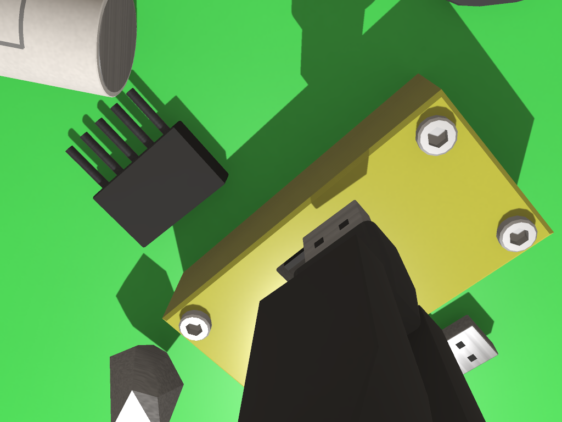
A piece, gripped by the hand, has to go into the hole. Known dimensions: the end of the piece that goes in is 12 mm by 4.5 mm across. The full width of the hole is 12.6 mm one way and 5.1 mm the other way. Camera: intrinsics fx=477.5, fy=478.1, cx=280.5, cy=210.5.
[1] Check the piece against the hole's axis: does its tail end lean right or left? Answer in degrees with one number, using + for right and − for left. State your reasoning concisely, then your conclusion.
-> Tip at x=335, y=227
10 mm back along its center line: x=342, y=255
If it were straight, that would be at x=338, y=253
The difference has a component of 4.2 px right
At about 6.23 px/mm, that's 4.2 / 6.23 = 0.7 mm
Its tail end leans asin(0.7 / 10) = 4° that way, so its tip points left
Final answer: 4
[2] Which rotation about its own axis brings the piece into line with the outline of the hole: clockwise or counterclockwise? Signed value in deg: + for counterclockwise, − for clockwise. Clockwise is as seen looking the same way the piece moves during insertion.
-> 3
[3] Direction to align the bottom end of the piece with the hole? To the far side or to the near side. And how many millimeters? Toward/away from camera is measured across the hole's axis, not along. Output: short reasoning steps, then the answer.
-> Tip at x=335, y=227, hole at x=306, y=260
Gap along the axis ≈ 6.4 mm
Pushed straight in, it lands at x=333, y=212
Its miss has a component of 46.5 px to the near side
Scale that way ≈ 4.53 px/mm
Offset = 46.5 / 4.53 = 10.3 mm
Final answer: far side, 10.3 mm
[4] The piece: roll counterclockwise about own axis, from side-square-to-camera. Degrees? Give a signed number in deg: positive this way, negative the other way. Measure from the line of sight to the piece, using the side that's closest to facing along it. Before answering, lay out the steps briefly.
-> Across its tip, its midline runs from x=309, y=245 to x=362, y=207
Square to the camera, that would run from x=303, y=235 to x=368, y=218
So it's rolled about 25° counterclockwise
Final answer: 25
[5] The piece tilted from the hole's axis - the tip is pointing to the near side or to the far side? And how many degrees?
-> near side, 2 degrees
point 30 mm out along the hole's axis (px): x=305, y=363
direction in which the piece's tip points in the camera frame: [-0.02, -0.43, 0.90]
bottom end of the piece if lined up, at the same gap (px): x=306, y=276
